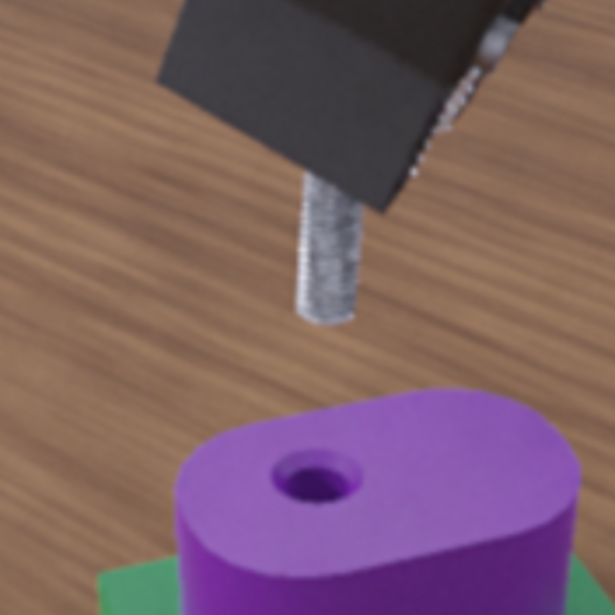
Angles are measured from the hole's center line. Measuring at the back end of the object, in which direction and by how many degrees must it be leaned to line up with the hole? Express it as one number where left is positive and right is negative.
+3°

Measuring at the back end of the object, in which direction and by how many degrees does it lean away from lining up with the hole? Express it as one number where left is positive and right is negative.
-3°

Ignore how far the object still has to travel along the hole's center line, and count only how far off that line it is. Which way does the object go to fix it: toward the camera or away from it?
Toward the camera, 2 mm.

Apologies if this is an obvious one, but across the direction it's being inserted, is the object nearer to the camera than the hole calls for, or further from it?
further

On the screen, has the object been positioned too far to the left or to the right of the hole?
It has been positioned too far to the right.

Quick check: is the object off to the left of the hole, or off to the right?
It's off to the right.

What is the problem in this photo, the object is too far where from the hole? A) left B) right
B
